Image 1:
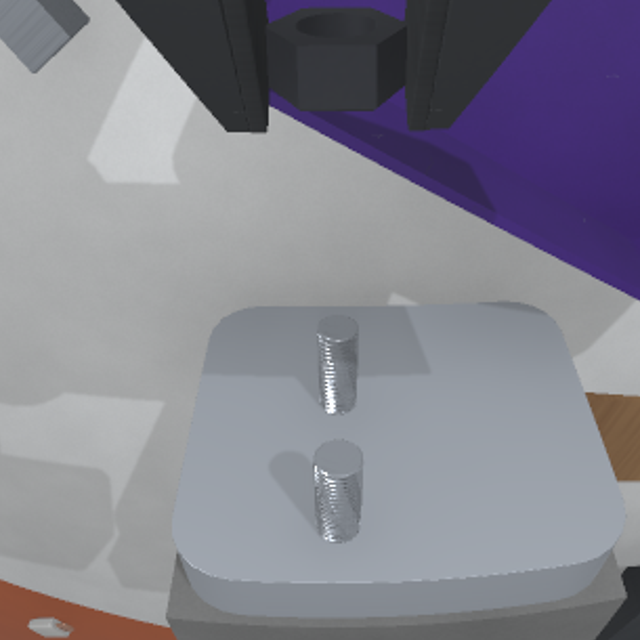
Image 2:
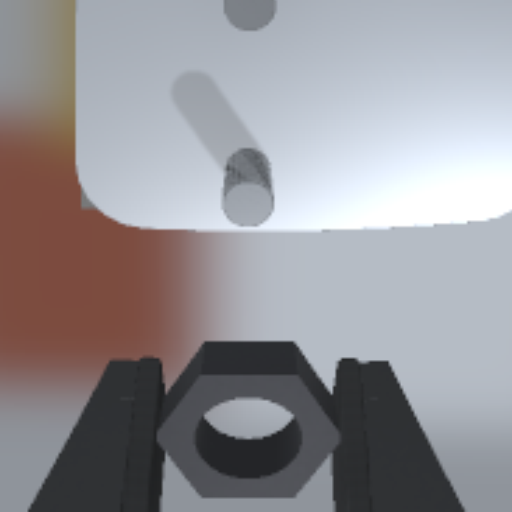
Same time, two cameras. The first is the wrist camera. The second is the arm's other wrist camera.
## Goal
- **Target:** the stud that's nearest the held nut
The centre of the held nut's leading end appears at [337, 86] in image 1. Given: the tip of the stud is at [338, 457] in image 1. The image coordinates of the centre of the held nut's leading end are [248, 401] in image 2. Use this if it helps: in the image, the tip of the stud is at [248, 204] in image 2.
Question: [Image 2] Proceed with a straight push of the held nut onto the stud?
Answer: Yes. It's lined up and straight, so push it straight on.
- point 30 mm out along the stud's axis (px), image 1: [338, 319]
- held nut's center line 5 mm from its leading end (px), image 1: [336, 41]
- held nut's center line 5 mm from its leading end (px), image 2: [248, 428]
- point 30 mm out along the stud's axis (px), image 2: [248, 275]
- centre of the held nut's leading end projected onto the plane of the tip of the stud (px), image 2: [248, 204]
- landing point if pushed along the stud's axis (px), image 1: [338, 457]
